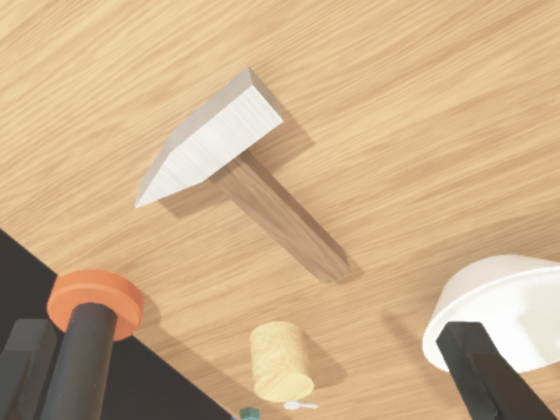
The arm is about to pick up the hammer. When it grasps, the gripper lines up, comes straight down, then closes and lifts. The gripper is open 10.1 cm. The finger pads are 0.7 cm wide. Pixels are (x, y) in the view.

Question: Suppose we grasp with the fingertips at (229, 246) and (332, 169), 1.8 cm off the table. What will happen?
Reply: It swings in the fingers, since they grip too far from its center of mass.
